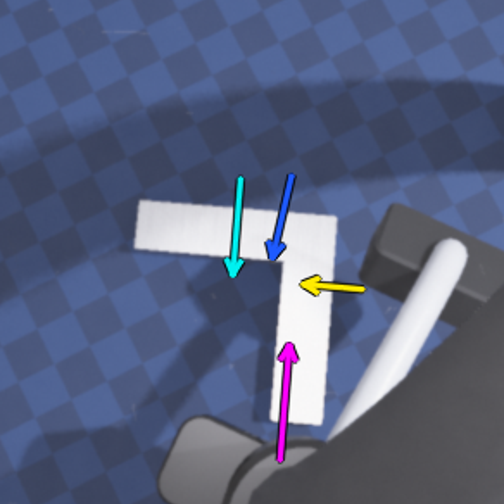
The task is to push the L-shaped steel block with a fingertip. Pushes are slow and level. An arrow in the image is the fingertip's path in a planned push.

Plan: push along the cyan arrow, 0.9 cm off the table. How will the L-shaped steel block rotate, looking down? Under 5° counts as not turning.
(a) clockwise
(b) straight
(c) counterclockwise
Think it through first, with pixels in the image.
The push goes from (240, 178) to (232, 274).
In the image, it goes mostly down.
The center of mass is at (265, 282).
The push's line passes left of the center of mass.
Pushing down, left of the center of mass, turns it counterclockwise.
Answer: c
